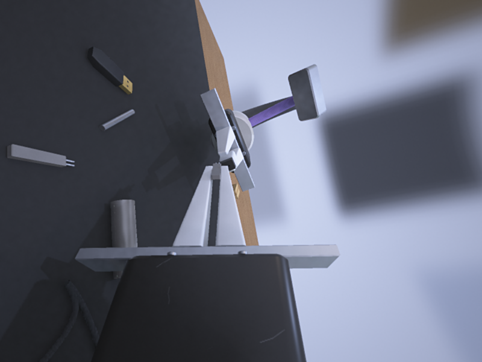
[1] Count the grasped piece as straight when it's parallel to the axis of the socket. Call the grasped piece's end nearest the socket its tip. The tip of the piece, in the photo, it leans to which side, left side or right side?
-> left
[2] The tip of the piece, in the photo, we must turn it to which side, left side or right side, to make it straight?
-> right
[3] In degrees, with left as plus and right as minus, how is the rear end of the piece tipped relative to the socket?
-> -4.1°
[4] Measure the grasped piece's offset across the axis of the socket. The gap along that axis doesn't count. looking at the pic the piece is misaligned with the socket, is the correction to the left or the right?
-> to the right
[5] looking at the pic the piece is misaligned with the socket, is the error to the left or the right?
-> to the left
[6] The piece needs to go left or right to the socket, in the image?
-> Right
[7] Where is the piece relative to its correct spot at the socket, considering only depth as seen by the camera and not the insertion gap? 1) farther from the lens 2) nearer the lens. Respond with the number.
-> 2
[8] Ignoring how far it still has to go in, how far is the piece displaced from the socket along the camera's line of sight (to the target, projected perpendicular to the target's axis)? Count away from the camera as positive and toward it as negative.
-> -3.1 mm
